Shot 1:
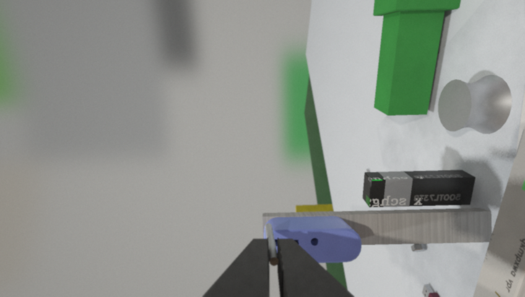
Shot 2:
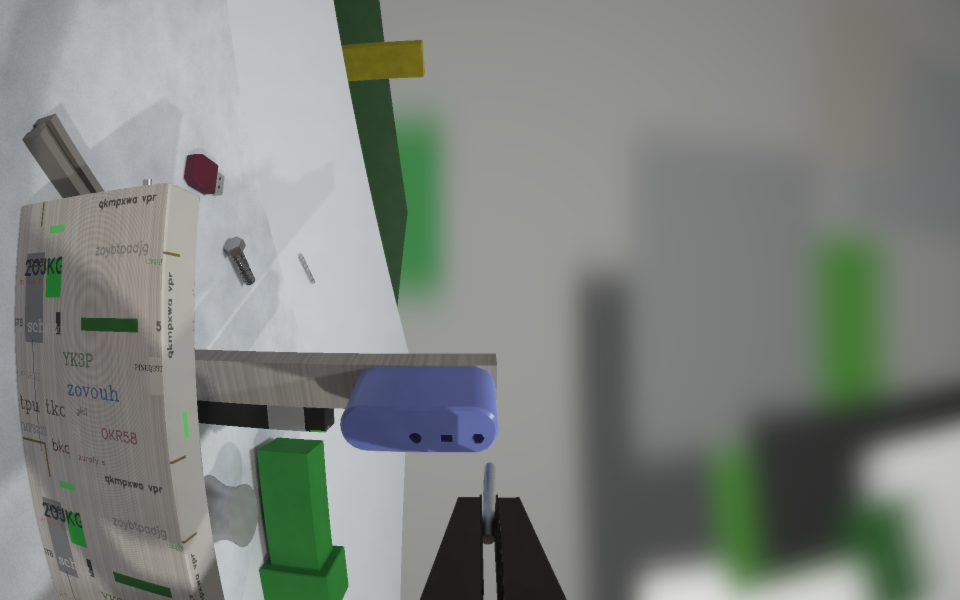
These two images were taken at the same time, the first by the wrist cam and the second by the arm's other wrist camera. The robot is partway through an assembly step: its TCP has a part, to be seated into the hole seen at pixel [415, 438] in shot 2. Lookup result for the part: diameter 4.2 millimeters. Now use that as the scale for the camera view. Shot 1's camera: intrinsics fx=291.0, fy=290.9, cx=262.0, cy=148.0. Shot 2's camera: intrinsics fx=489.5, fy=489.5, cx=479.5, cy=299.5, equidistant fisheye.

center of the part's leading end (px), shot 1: [268, 226]
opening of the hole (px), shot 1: [314, 241]
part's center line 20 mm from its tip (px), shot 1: [270, 240]
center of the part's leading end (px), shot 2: [489, 467]
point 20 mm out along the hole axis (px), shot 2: [409, 471]
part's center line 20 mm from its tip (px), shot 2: [489, 497]
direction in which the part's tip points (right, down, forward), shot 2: [0.03, -0.22, 0.98]
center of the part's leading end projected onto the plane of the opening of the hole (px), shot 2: [489, 461]
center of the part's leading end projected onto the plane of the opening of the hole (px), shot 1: [268, 224]
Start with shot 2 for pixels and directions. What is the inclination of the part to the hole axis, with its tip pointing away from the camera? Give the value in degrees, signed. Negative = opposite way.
6
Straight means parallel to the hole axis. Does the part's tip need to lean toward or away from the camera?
It needs to lean toward the camera.
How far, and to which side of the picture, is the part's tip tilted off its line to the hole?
3° to the right
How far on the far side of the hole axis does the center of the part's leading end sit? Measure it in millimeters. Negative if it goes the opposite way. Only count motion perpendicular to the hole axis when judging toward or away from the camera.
8.8
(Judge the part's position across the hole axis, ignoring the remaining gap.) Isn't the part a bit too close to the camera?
No
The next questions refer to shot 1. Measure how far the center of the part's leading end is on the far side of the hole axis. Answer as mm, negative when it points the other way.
-18.3
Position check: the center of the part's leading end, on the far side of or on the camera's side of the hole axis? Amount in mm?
18.3 mm to the camera's side
